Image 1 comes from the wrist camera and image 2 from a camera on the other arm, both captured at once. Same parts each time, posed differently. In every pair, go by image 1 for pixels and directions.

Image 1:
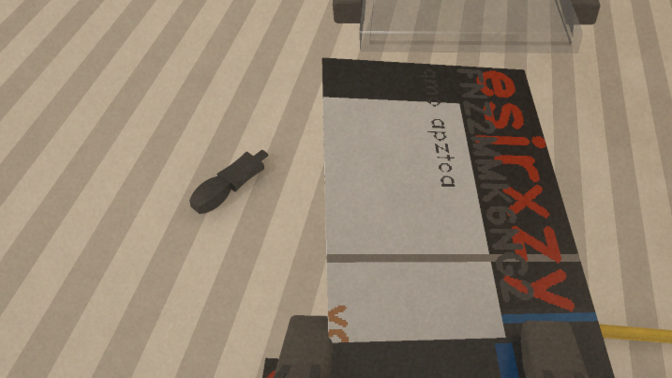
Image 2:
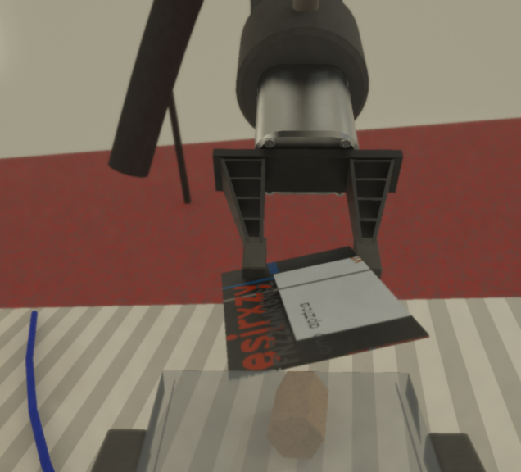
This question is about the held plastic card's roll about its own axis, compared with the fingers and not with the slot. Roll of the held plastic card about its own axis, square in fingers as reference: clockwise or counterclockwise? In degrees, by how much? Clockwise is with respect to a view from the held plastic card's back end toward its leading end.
Clockwise, 11°
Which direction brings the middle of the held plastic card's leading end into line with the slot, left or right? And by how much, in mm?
Right, 12 mm
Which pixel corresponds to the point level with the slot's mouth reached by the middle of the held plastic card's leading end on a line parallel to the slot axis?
(425, 44)
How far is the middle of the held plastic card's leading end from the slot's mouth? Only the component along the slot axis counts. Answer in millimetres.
9 mm

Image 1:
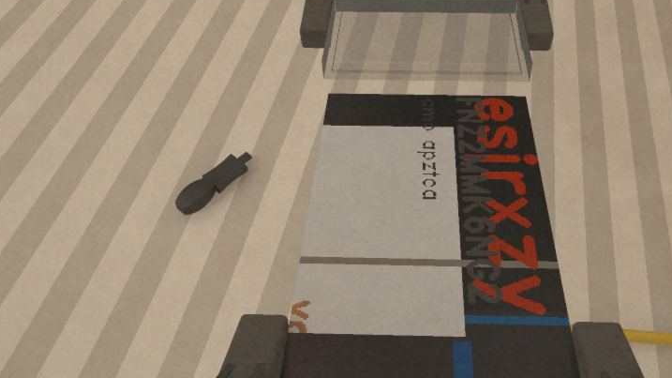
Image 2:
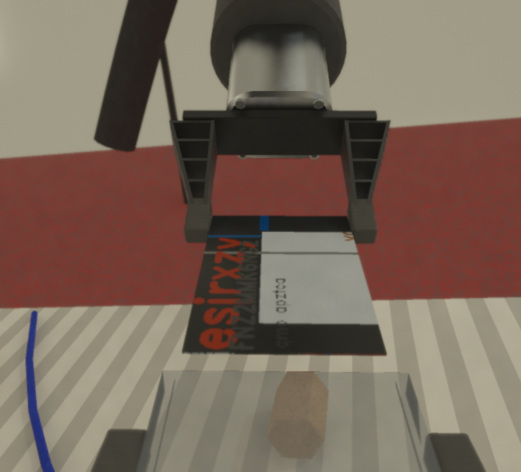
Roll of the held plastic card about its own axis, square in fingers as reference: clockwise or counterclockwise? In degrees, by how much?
0°
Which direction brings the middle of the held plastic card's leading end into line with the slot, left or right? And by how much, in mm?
0 mm
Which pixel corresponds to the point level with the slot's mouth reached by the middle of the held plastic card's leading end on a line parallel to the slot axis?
(426, 72)
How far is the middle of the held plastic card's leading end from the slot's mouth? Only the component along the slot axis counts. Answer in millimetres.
10 mm

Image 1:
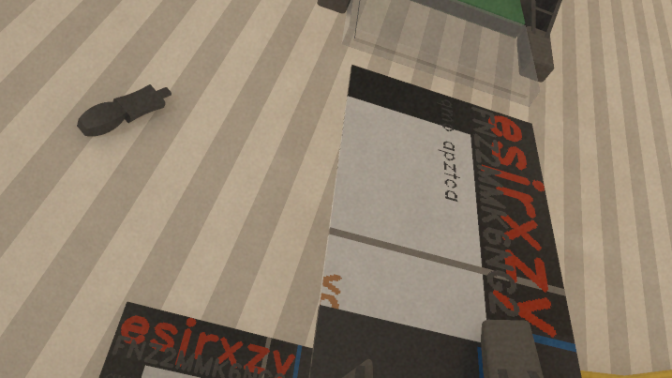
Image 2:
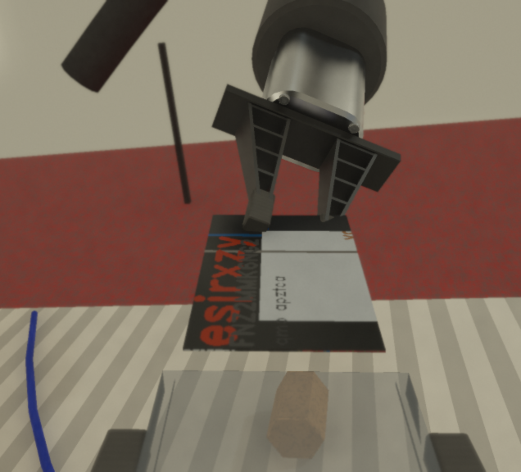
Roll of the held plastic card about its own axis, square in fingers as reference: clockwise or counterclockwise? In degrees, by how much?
Clockwise, 22°
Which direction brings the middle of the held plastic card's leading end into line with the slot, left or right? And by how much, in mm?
0 mm
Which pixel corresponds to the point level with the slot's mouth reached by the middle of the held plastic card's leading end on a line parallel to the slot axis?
(443, 69)
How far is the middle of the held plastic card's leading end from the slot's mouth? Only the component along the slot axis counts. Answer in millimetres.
12 mm

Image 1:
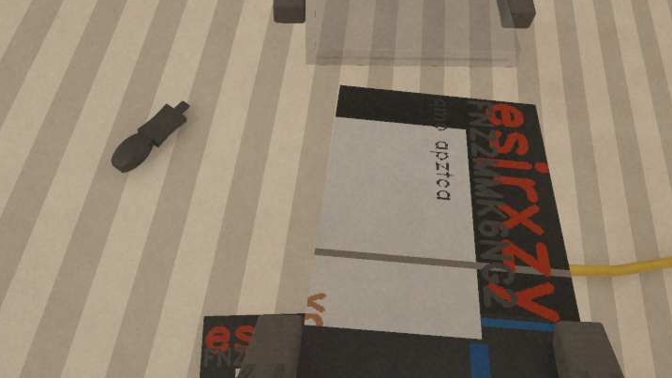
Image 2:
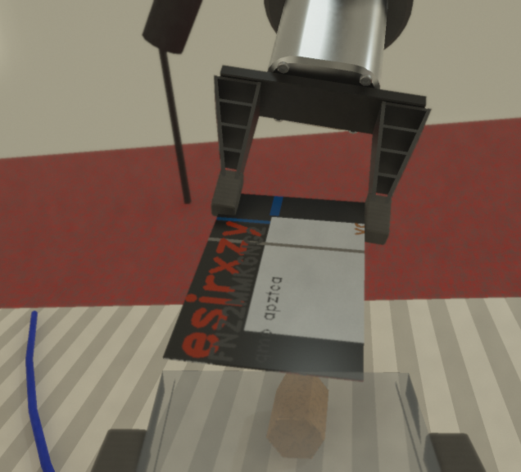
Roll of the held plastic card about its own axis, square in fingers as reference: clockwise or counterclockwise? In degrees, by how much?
Clockwise, 6°
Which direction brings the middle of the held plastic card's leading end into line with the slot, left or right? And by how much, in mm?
Left, 5 mm
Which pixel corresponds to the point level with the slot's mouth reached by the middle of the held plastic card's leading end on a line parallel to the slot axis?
(433, 70)
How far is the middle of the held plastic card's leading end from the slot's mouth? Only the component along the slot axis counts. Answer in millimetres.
9 mm

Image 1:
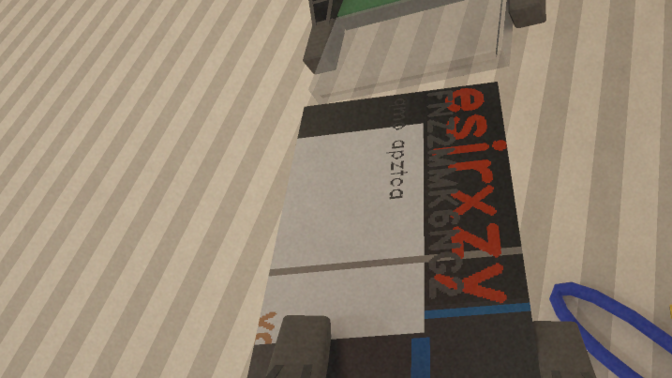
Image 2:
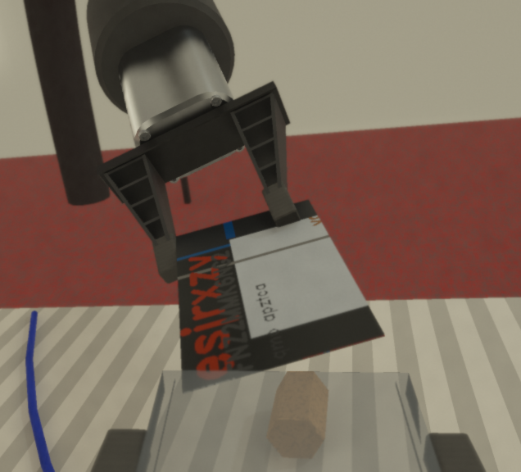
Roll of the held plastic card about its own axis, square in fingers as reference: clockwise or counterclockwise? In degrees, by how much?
Counterclockwise, 11°
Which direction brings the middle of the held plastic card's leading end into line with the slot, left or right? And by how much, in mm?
0 mm
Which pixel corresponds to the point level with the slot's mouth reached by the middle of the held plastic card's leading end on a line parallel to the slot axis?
(402, 79)
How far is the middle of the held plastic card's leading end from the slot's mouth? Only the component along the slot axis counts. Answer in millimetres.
6 mm

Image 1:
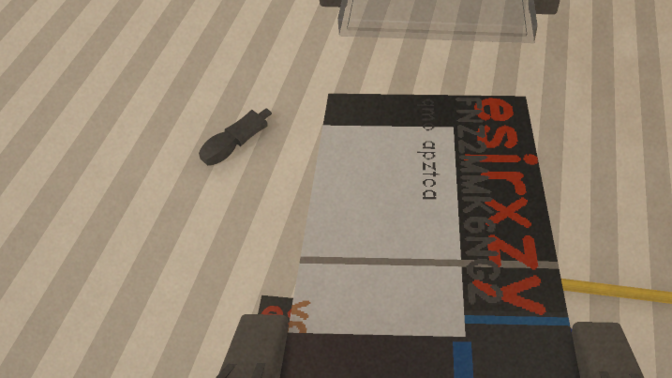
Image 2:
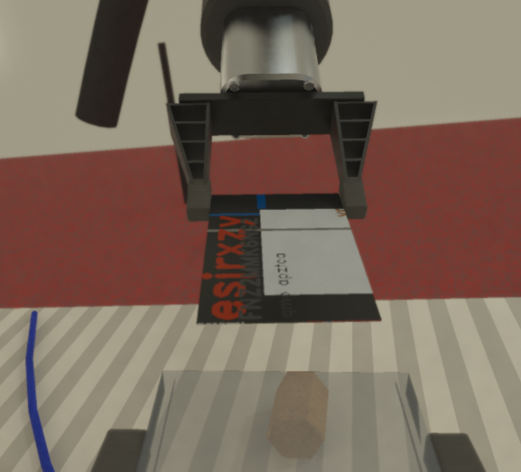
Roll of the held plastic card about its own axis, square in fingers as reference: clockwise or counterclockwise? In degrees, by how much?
0°
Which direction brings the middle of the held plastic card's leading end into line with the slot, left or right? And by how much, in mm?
Right, 2 mm
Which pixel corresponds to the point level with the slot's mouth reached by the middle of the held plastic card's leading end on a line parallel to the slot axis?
(429, 35)
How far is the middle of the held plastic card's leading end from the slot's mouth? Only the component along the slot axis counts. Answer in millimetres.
27 mm
